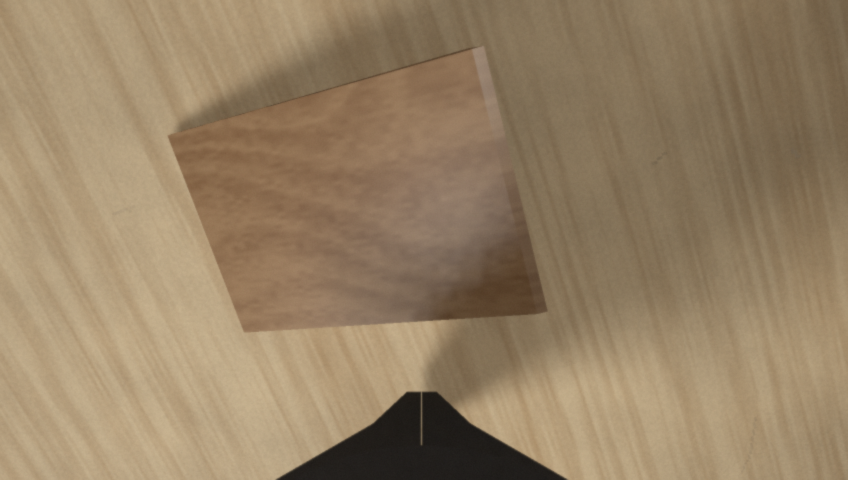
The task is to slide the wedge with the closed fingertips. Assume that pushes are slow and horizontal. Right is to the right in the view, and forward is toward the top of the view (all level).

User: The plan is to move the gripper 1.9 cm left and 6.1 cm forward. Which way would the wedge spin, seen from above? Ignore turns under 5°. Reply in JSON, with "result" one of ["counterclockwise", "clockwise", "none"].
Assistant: {"result": "clockwise"}

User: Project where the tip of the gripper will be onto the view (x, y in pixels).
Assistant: (336, 164)

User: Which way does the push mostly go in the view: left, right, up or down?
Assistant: up

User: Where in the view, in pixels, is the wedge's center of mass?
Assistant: (388, 196)
